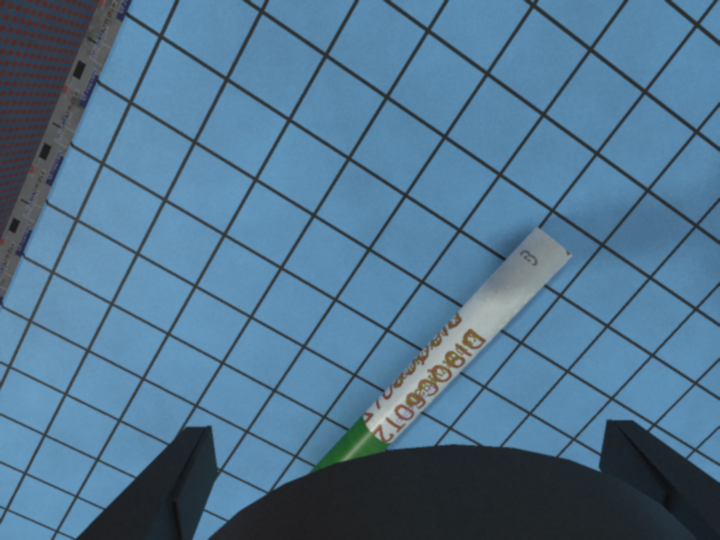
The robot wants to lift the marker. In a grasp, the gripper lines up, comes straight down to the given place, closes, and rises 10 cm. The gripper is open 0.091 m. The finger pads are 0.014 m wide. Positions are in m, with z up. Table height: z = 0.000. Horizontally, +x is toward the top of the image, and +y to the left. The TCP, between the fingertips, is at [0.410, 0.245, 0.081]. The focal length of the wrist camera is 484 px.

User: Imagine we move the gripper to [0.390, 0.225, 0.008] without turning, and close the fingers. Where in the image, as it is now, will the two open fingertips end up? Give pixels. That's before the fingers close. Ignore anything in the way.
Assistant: [321, 364] and [554, 361]

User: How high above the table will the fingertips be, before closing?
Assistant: 0.008 m

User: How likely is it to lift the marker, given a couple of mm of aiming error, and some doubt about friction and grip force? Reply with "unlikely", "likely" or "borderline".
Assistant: borderline

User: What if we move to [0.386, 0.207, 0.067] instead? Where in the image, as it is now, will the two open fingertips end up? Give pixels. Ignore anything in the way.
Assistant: [370, 486] and [699, 481]

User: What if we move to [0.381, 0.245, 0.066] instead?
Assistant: [239, 497] and [561, 493]

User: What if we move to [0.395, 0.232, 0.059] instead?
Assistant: [283, 441] and [601, 436]

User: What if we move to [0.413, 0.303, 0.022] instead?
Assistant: [93, 329] and [355, 324]

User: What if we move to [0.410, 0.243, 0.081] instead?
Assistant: [222, 449] and [608, 443]

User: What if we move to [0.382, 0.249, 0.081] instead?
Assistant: [207, 537] and [566, 532]
